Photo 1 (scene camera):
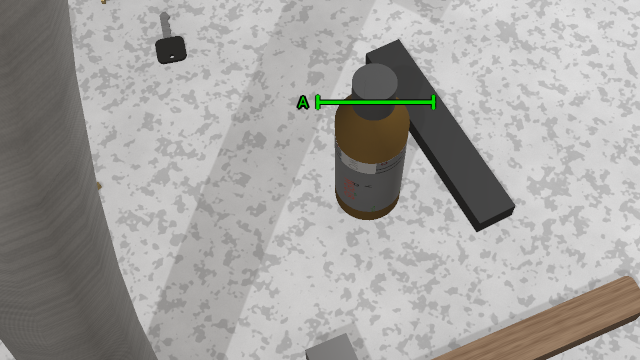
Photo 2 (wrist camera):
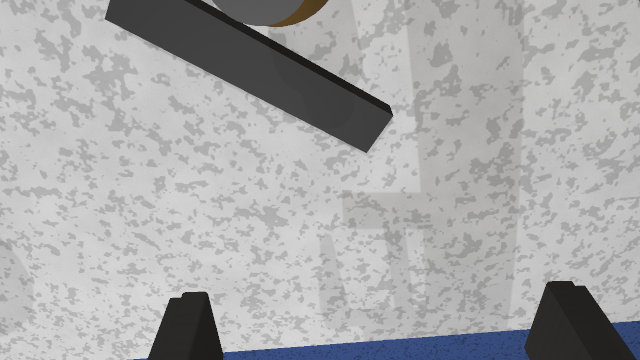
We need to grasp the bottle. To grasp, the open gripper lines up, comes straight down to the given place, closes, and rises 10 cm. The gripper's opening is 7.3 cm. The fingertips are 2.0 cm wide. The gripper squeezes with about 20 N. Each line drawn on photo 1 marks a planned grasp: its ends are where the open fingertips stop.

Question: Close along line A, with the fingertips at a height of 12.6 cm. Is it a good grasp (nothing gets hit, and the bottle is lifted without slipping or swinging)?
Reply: Yes.
